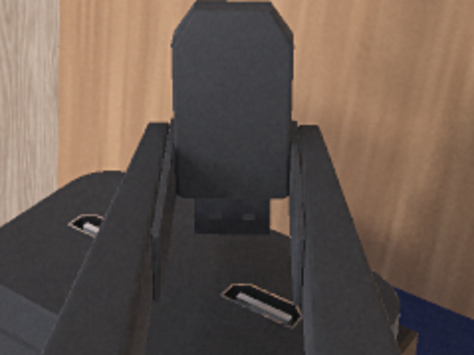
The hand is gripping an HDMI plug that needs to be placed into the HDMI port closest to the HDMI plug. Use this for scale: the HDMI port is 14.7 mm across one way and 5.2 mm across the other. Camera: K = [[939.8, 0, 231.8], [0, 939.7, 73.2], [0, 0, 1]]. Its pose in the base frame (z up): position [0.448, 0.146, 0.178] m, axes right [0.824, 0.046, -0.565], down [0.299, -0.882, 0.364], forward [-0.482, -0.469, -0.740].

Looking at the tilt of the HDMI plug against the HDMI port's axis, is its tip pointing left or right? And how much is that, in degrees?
right, 1 degree
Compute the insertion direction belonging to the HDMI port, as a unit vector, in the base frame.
[0.04, -1.00, 0.00]
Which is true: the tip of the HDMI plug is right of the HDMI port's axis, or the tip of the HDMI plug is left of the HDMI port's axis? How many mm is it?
left, 6 mm
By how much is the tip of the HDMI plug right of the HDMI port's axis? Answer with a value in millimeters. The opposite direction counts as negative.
-6
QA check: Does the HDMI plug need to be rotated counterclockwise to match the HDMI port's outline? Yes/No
No
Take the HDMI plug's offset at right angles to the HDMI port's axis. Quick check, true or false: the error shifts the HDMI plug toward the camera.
False
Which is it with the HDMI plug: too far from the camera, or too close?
Too far from the camera, 11 mm.
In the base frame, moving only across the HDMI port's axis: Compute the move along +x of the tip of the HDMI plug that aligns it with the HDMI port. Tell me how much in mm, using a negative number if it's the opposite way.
11
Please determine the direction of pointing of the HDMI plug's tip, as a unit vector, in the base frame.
[0.06, -1.00, 0.00]
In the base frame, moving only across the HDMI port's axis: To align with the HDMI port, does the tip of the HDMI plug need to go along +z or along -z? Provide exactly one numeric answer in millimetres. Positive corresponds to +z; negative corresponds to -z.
6
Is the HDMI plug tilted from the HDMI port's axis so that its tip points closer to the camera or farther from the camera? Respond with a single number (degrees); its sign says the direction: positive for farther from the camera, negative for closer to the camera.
0
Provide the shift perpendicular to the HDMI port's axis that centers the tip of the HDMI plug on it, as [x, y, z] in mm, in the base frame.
[11.2, 0.5, 6.1]
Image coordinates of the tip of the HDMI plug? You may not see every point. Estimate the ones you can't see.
x=232, y=228
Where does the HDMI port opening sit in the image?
x=264, y=302
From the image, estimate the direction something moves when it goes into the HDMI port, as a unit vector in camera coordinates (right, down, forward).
[-0.01, 0.89, 0.45]
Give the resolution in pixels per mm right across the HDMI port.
5.5
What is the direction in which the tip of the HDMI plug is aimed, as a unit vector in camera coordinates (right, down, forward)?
[0.00, 0.90, 0.44]
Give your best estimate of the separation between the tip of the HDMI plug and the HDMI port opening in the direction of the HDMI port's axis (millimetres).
8 mm
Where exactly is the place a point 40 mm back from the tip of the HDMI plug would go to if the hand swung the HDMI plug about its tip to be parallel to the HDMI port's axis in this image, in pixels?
x=235, y=34
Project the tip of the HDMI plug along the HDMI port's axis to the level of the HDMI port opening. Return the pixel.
x=232, y=263
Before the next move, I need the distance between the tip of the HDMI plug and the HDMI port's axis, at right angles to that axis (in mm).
13 mm
